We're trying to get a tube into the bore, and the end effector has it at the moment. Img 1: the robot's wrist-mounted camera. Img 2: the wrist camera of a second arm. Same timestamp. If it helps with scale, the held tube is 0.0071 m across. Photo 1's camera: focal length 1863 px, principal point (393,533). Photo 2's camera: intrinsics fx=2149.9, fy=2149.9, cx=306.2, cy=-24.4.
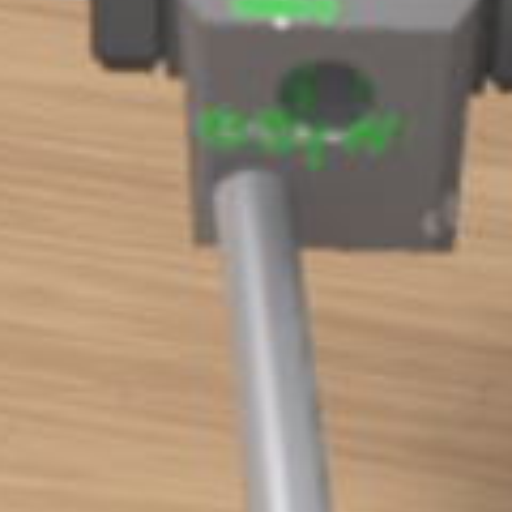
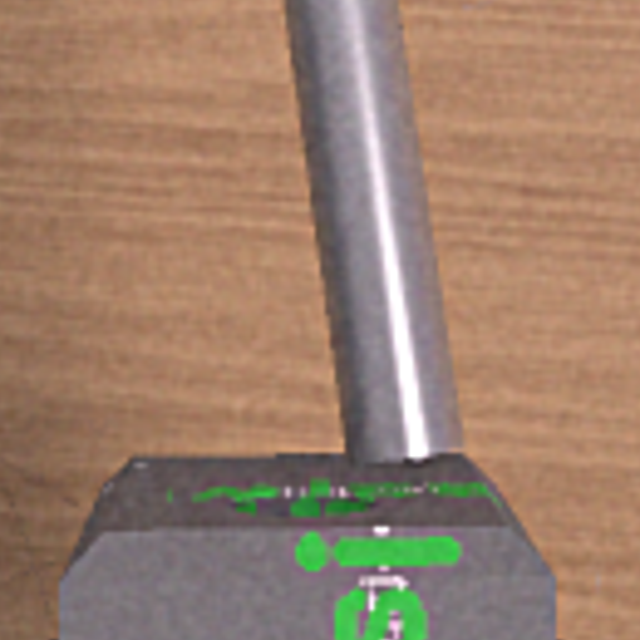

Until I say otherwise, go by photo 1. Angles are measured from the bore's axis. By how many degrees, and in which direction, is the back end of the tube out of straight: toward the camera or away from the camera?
7°, away from the camera
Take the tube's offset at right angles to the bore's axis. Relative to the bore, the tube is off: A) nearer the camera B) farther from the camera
B
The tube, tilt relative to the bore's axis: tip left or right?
Left
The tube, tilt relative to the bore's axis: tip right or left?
Left
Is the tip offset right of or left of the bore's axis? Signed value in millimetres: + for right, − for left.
-5.9
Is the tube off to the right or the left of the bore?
It's off to the left.
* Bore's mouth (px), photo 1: (326,100)
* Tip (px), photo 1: (253,196)
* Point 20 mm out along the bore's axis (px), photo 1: (321,268)
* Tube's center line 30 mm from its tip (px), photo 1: (285,485)
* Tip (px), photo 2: (406,456)
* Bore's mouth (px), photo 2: (303,502)
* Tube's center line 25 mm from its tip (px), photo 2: (346,41)
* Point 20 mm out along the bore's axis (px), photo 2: (299,130)
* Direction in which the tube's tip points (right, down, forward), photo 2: [0.14, 0.97, -0.20]
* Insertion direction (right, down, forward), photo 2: [0.01, 1.00, -0.07]
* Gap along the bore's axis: 0.8 mm
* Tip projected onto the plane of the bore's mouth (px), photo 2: (406,470)
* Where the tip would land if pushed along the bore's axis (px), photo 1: (254,190)
